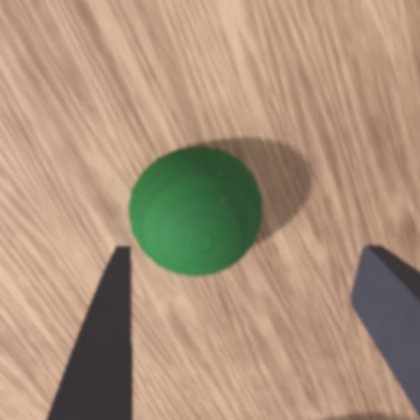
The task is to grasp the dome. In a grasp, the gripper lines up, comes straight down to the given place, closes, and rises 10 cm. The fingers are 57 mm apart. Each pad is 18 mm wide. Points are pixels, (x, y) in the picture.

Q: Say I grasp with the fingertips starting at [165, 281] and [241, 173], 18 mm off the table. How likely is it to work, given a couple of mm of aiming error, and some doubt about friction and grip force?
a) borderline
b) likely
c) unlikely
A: a
